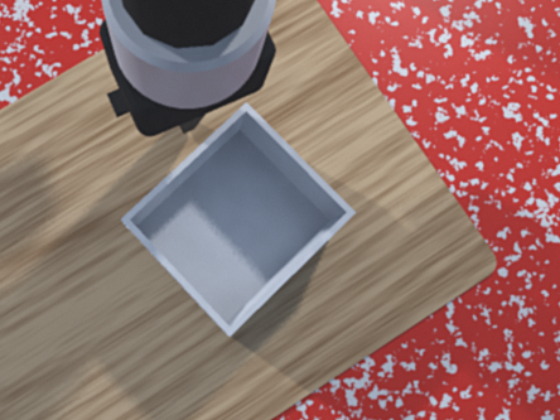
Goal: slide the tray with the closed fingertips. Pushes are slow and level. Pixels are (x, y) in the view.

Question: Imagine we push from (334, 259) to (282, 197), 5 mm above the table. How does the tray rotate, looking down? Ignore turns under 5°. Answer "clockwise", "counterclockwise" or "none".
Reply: counterclockwise
